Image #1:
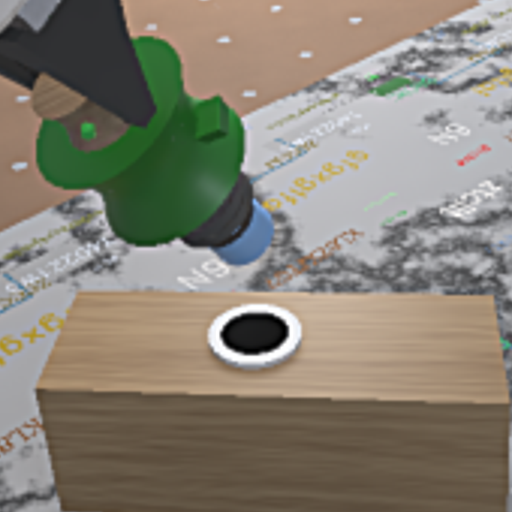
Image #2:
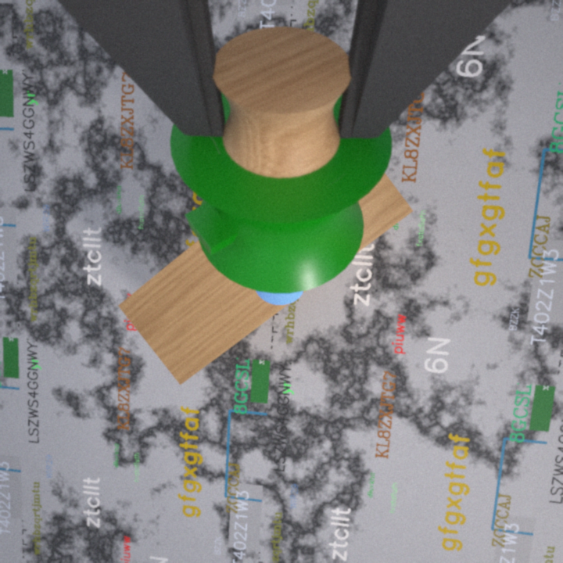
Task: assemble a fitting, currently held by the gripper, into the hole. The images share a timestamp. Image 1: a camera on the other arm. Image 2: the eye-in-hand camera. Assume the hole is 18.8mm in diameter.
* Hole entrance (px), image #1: (254, 332)
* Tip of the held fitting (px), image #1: (246, 237)
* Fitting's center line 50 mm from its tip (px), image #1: (142, 143)
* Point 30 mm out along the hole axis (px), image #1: (245, 242)
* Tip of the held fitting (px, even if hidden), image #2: (279, 282)
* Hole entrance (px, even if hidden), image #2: (267, 257)
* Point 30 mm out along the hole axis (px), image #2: (255, 261)
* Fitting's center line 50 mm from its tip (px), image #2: (280, 184)
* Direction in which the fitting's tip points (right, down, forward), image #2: [-0.01, 0.47, 0.88]
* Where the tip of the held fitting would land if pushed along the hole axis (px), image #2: (285, 275)
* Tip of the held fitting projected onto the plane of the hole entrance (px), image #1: (254, 308)
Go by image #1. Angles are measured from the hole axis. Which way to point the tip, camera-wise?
Toward the camera.
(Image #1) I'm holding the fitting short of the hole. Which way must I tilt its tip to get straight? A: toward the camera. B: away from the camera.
A
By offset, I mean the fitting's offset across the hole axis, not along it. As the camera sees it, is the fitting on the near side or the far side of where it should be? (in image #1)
the far side
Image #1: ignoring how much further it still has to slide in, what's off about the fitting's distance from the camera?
it's too far
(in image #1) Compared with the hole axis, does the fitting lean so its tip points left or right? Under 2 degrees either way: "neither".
Right
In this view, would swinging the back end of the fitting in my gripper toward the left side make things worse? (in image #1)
Yes
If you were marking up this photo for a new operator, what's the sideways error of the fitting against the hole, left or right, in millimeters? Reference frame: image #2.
Right, 7.8 mm
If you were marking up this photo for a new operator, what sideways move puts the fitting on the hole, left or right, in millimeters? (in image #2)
Left, 7.8 mm
